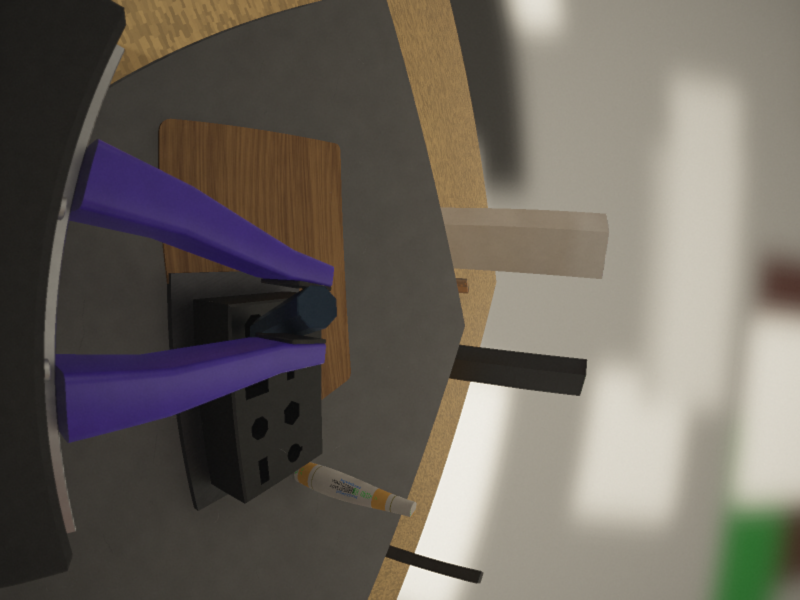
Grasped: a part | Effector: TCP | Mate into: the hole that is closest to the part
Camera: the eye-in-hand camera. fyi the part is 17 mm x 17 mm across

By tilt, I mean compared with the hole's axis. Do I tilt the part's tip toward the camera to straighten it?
Yes.
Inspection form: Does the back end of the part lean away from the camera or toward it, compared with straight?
The back end leans 33.6° toward the camera.
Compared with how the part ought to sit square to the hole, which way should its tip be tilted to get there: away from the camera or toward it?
Toward it
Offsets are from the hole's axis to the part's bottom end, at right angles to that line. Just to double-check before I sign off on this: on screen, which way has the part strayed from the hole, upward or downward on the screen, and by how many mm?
Downward, 1.6 mm
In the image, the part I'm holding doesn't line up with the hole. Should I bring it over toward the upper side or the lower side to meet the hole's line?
upper
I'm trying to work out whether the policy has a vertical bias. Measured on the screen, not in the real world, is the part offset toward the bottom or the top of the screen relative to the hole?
Bottom
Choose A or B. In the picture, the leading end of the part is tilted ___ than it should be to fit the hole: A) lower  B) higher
A
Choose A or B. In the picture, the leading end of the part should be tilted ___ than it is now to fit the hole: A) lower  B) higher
B
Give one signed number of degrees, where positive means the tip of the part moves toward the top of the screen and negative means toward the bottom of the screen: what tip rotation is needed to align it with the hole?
8.9
